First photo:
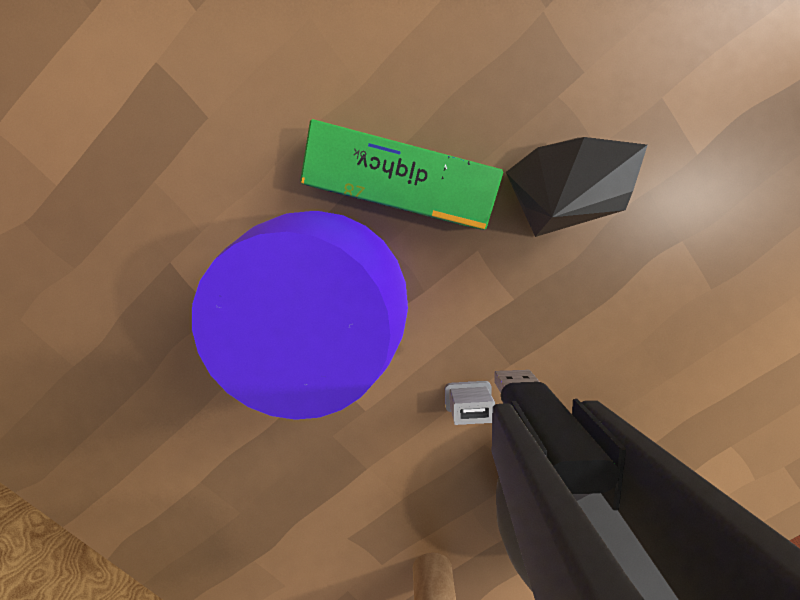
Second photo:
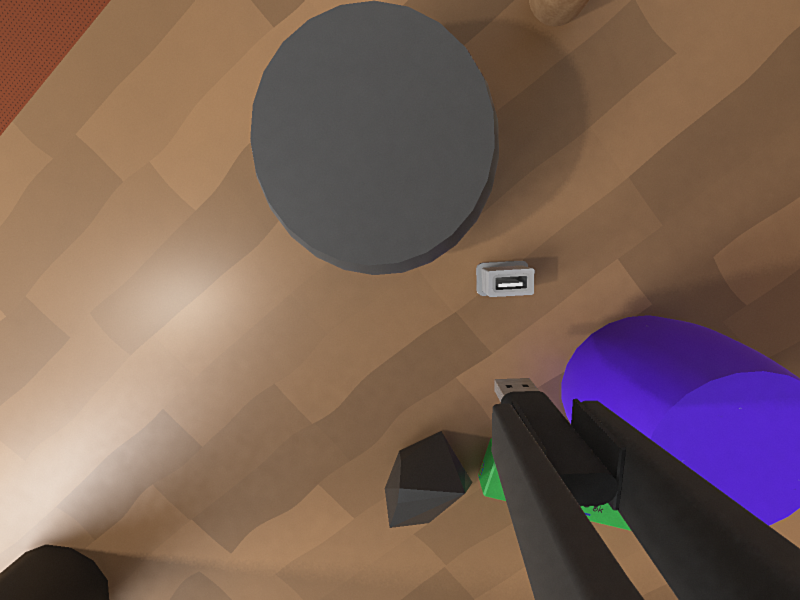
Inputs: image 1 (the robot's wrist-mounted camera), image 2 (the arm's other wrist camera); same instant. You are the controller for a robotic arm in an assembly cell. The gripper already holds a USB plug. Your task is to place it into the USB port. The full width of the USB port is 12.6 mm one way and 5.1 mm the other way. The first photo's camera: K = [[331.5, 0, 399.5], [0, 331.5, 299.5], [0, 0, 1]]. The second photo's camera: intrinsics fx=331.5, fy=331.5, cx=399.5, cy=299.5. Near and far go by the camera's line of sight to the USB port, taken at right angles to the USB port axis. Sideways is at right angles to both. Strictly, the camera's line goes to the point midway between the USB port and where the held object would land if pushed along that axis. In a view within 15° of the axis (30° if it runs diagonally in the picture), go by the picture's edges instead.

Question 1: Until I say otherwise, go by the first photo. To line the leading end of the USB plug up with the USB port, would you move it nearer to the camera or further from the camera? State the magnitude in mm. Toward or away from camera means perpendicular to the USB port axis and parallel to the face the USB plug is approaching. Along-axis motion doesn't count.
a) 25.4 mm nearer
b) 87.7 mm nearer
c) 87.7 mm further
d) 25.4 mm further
d

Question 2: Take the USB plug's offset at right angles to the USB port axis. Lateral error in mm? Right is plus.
19.3 mm

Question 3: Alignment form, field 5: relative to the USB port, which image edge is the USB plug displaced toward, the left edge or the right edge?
Right edge

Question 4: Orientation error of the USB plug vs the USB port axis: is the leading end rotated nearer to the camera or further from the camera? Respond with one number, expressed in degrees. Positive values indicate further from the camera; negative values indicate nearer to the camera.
2

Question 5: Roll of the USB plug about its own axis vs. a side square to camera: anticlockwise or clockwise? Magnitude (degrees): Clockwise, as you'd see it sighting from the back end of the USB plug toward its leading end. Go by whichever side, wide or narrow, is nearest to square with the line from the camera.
clockwise, 33 degrees

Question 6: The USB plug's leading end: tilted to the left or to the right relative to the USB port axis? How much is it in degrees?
0 degrees

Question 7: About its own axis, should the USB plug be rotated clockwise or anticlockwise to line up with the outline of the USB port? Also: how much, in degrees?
anticlockwise, 1 degree
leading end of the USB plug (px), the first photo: (511, 376)
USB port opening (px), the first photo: (474, 413)
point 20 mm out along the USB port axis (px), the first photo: (486, 443)
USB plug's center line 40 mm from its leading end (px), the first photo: (567, 455)
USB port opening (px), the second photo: (511, 282)
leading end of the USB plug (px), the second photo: (511, 384)
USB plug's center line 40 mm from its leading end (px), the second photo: (566, 466)
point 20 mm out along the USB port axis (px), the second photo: (528, 291)
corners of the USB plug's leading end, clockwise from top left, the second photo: (494, 378), (529, 377), (528, 389), (494, 390)
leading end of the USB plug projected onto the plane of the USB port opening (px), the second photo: (493, 356)
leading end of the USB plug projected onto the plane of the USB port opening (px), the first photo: (491, 346)
